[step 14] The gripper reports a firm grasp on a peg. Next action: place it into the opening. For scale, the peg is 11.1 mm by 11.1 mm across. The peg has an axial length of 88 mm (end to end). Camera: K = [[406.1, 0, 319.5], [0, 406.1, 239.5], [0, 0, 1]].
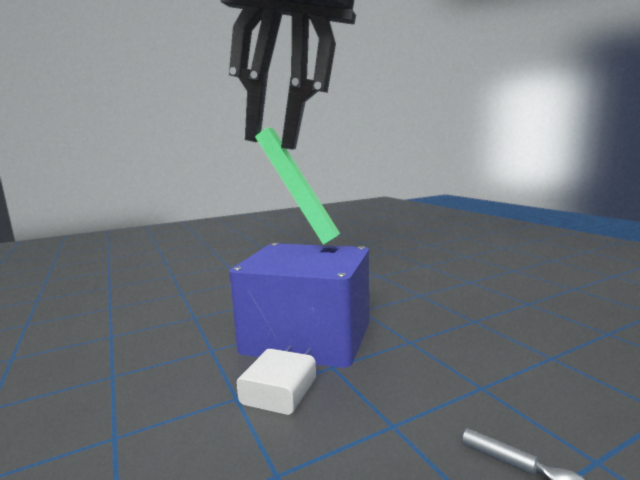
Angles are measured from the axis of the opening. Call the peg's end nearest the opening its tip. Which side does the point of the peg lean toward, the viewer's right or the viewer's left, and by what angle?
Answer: The viewer's right, 30.4°

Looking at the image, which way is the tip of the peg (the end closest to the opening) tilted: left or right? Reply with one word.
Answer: right

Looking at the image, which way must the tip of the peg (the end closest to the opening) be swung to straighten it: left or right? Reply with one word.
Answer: left

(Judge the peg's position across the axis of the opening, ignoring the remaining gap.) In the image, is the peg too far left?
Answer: No

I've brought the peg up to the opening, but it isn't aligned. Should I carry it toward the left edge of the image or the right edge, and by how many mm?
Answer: The left edge, 2.2 mm

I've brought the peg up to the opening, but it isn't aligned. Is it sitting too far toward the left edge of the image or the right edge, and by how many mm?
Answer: The right edge, 2.2 mm

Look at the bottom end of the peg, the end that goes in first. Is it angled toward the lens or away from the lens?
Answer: toward
